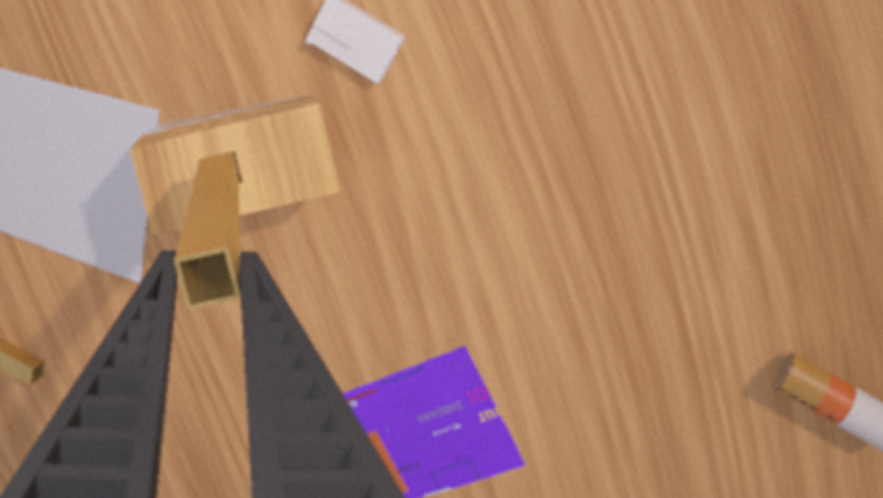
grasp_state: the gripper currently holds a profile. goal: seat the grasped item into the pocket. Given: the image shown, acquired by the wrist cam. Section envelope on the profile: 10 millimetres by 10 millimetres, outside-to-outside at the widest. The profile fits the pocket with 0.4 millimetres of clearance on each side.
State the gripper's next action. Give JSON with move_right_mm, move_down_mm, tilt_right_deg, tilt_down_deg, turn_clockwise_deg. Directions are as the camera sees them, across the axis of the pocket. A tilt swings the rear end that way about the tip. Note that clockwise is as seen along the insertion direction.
{"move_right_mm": 0.9, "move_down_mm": 3.9, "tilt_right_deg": 0, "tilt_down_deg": -2, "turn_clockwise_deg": 0}

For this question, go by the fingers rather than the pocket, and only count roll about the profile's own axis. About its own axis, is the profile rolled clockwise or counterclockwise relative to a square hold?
counterclockwise

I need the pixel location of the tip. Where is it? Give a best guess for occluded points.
x=218, y=171

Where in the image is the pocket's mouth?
x=223, y=170

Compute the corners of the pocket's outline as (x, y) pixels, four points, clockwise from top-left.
x=202, y=158, x=235, y=150, x=243, y=182, x=210, y=190

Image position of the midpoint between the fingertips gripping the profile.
x=208, y=265

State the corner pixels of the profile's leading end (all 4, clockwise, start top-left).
x=197, y=159, x=231, y=151, x=239, y=183, x=206, y=191

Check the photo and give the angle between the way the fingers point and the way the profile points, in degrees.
4

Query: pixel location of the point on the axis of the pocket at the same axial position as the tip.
x=221, y=184

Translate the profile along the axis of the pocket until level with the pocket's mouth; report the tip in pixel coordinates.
x=220, y=158
